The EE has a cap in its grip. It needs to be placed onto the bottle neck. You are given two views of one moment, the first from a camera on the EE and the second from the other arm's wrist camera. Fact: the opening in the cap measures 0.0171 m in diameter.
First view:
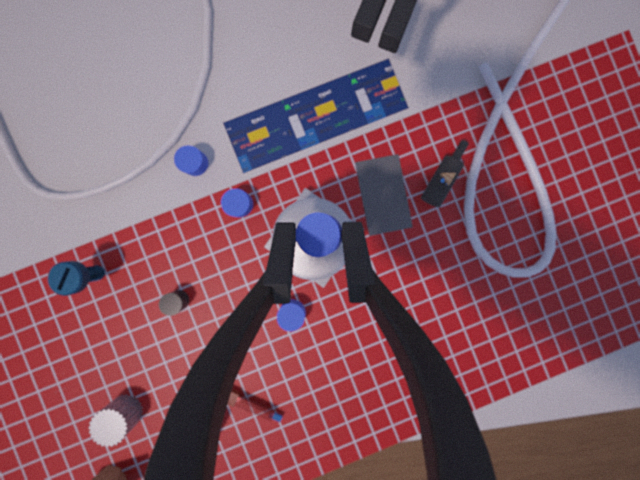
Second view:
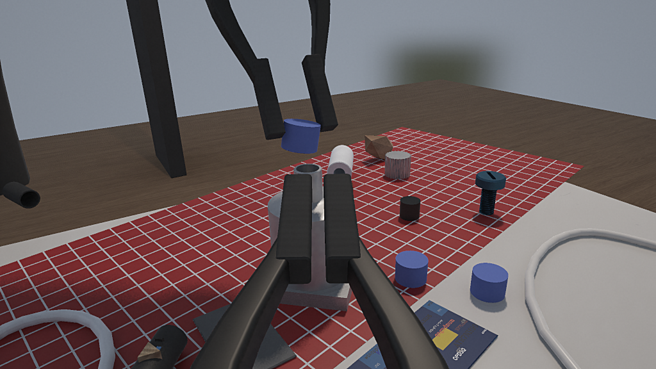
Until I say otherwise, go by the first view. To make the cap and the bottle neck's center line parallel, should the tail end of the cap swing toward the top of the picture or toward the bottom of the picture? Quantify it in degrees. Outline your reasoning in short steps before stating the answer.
Leading end at (323, 234)
10 mm back along its center line: (319, 234)
If it were straight, that would be at (323, 234)
The difference has a component of 0.3 px toward the bottom of the picture
At about 2.17 px/mm, that's 0.3 / 2.17 = 0.1 mm
Its tail end leans asin(0.1 / 10) = 1° that way, so its leading end points toward the top of the picture
Final answer: Up, 1°

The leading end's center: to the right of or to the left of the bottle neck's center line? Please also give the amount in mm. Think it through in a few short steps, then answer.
Leading end at (323, 234), bottle neck at (312, 239)
Gap along the axis ≈ 13.4 mm
Pushed straight on, it lands at (322, 234)
Its miss has a component of 10.2 px to the right
Scale that way ≈ 1.88 px/mm
Offset = 10.2 / 1.88 = 5.4 mm
Final answer: Right, 5.4 mm

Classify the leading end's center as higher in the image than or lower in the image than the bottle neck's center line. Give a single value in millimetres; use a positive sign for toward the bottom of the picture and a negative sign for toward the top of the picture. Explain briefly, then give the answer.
Leading end at (323, 234), bottle neck at (312, 239)
Gap along the axis ≈ 13.4 mm
Pushed straight on, it lands at (322, 234)
Its miss has a component of 5.2 px toward the top of the picture
Scale that way ≈ 1.88 px/mm
Offset = 5.2 / 1.88 = 2.8 mm
Final answer: -2.8

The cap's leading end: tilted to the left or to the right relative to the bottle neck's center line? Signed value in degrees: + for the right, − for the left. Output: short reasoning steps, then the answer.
Leading end at (323, 234)
10 mm back along its center line: (319, 234)
If it were straight, that would be at (323, 234)
The difference has a component of 4.1 px to the left
At about 2.17 px/mm, that's 4.1 / 2.17 = 1.9 mm
Its tail end leans asin(1.9 / 10) = 11° that way, so its leading end points to the right
Final answer: 11
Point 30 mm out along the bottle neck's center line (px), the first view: (311, 240)
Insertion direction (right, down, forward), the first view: [-0.02, 0.01, 1.00]
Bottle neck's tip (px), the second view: (307, 168)
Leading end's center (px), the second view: (299, 148)
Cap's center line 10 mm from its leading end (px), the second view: (301, 130)
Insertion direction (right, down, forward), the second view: [0.03, 0.92, 0.39]
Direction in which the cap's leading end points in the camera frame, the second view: [-0.14, 0.94, 0.31]
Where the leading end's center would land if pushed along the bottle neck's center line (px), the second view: (300, 171)

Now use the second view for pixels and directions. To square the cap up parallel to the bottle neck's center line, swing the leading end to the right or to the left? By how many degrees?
Right, 10°
